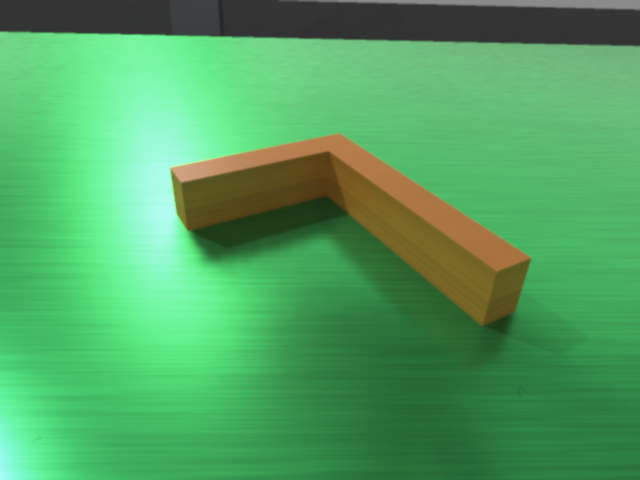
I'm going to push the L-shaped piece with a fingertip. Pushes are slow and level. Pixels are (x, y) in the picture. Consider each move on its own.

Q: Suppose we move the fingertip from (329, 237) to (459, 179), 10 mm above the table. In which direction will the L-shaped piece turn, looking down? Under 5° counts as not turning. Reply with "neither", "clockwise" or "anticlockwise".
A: anticlockwise

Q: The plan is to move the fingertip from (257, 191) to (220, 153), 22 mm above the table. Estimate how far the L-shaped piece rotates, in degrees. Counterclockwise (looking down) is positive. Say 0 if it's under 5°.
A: -18

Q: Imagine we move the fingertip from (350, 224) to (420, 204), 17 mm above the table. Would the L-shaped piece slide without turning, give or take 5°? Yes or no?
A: No

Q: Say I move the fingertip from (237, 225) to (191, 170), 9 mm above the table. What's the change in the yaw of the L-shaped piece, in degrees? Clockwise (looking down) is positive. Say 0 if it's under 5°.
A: 27

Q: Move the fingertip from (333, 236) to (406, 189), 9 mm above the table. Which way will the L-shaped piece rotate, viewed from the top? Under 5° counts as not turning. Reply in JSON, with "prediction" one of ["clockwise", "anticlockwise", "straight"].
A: {"prediction": "anticlockwise"}

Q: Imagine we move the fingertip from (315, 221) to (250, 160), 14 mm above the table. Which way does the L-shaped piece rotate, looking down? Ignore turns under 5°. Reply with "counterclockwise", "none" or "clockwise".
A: clockwise

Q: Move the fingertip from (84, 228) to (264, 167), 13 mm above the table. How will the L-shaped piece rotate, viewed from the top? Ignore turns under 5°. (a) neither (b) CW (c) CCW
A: b

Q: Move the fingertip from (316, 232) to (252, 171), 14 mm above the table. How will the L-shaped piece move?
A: It slides, and turns clockwise by about 10° (seen from above).
